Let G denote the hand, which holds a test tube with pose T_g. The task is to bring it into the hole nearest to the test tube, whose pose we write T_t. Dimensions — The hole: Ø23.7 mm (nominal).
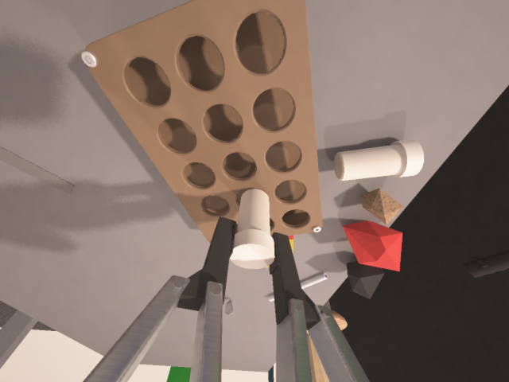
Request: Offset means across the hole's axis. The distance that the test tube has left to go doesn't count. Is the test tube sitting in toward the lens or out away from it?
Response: in
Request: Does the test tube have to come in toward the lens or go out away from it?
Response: out
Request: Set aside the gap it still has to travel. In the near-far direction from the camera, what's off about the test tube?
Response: It's too near the camera.
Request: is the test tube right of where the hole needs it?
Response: yes
